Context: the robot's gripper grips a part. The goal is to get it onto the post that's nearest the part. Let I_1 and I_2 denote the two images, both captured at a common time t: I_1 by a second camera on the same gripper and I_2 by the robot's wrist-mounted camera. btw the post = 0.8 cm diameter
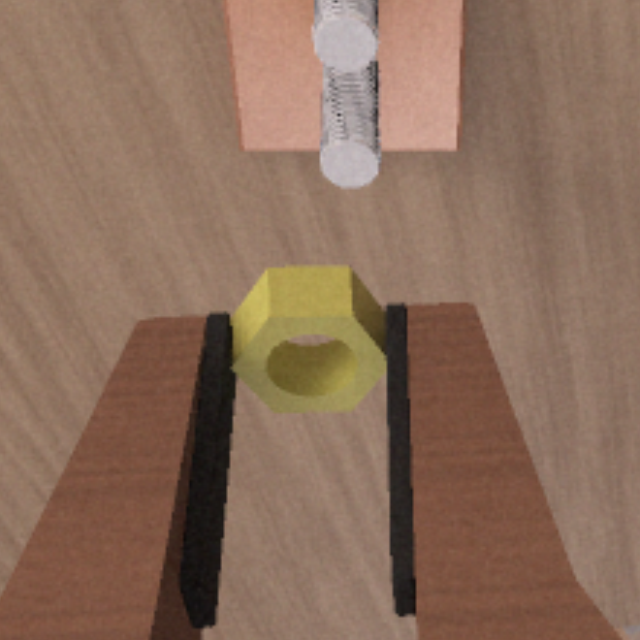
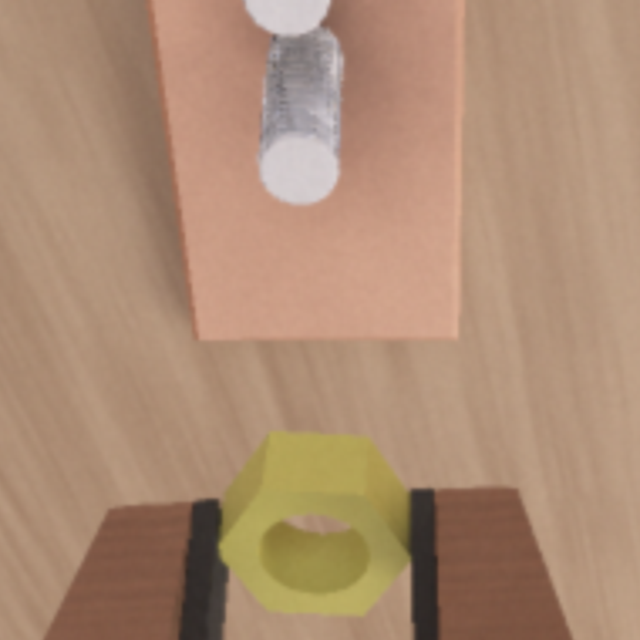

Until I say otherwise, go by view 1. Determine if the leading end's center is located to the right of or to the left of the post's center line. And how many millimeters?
3.2 mm left
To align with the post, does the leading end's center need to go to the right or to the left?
Right
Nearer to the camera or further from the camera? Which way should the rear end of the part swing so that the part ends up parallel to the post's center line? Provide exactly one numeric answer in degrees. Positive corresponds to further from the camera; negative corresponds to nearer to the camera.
-1
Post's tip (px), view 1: [346, 44]
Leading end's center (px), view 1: [310, 314]
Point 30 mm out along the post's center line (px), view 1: [344, 205]
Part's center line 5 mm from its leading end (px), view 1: [311, 352]
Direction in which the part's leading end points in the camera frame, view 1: [-0.11, -0.76, 0.64]
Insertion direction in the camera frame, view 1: [-0.06, -0.75, 0.66]
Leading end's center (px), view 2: [320, 494]
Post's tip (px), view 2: [298, 171]
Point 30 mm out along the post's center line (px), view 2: [286, 366]
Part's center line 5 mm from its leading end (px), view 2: [316, 538]
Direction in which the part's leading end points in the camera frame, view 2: [-0.01, -0.74, 0.68]
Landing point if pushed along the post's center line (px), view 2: [331, 169]
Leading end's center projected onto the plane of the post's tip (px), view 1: [318, 46]
